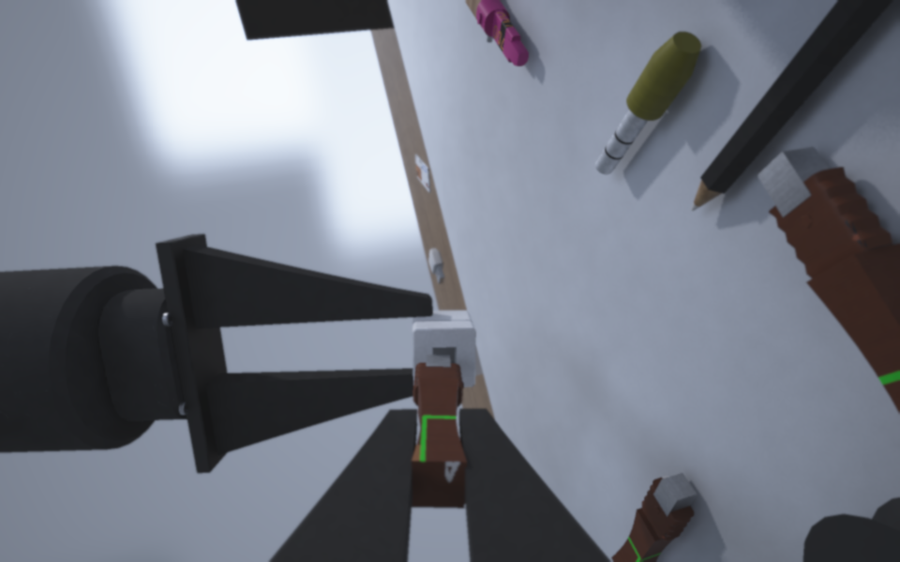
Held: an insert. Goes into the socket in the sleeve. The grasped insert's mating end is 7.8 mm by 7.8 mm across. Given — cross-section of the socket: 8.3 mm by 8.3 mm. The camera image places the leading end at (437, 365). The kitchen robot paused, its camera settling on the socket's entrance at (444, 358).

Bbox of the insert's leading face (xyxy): [426, 354, 449, 376]
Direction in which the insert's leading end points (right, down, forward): [-0.02, -0.22, 0.98]
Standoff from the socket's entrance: 3 mm
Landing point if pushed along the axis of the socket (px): (437, 362)
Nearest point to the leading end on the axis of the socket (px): (445, 361)
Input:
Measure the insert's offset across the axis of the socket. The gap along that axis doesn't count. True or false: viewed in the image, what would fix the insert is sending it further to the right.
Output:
True
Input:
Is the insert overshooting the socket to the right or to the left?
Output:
left
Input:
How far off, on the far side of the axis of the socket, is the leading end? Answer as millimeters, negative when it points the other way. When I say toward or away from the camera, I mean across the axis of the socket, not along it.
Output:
1
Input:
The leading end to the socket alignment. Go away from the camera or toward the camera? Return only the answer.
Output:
Toward
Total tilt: 2 deg
